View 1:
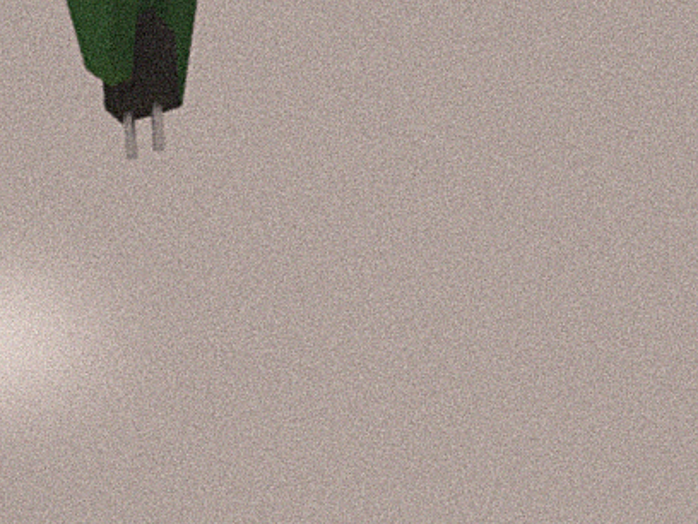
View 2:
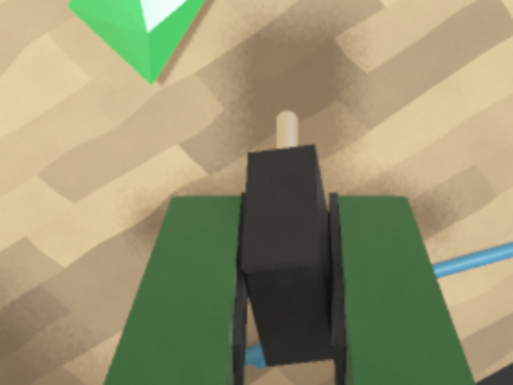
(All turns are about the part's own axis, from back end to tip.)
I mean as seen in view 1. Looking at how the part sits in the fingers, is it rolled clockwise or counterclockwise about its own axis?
Clockwise
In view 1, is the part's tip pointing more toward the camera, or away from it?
Toward
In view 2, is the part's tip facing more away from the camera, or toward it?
Away
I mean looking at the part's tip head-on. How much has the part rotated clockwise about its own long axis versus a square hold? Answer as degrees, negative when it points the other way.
9
